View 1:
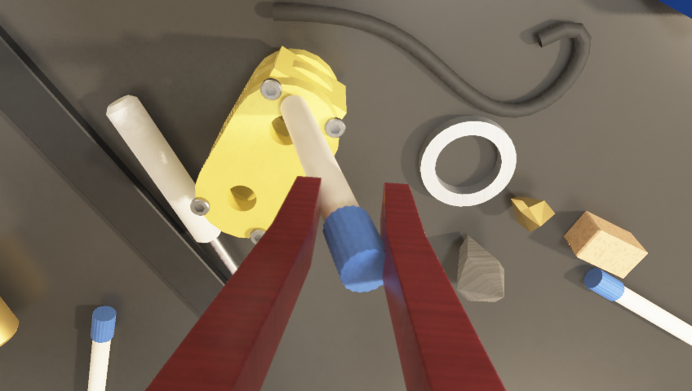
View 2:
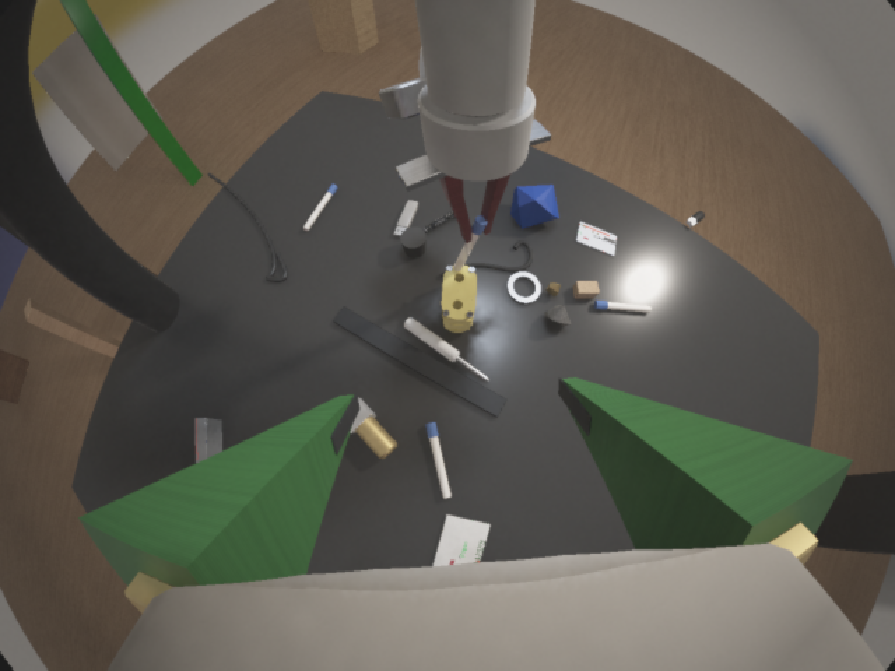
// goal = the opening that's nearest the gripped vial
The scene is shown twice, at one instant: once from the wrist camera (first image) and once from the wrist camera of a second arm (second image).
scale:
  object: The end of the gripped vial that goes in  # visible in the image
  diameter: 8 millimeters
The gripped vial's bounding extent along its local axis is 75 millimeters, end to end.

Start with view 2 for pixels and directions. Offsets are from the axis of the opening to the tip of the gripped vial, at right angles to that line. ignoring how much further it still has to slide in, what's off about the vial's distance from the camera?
it's too far
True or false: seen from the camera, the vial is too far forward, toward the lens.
False
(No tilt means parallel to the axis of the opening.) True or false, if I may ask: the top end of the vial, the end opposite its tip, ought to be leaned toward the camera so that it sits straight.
True
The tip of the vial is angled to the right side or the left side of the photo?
It is angled to the left side.
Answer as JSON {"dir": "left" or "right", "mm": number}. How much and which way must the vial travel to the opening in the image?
{"dir": "right", "mm": 2.3}
